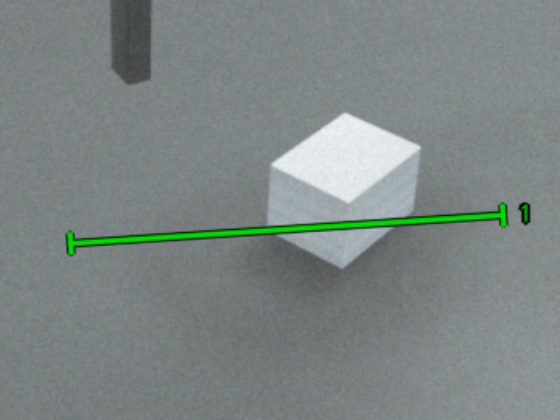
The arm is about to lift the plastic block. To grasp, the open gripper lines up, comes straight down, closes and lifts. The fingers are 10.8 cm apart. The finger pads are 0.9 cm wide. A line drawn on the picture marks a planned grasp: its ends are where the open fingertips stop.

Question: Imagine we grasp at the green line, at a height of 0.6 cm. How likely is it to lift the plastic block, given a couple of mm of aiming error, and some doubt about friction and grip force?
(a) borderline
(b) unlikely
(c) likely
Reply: b
